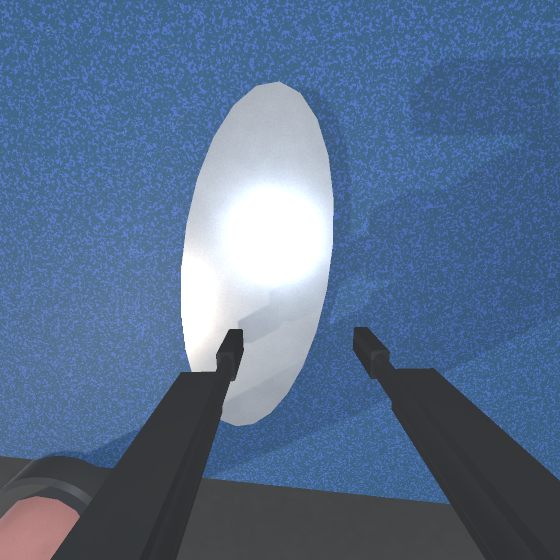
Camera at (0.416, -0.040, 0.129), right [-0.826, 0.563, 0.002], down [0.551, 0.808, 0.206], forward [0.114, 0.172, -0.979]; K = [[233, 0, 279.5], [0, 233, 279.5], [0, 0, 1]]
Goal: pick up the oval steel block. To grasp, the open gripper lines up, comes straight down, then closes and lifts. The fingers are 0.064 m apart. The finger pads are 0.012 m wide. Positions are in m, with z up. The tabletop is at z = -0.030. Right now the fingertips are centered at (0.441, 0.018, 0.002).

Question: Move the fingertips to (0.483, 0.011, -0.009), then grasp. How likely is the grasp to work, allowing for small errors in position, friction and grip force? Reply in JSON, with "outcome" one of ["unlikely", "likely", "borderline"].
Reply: {"outcome": "unlikely"}
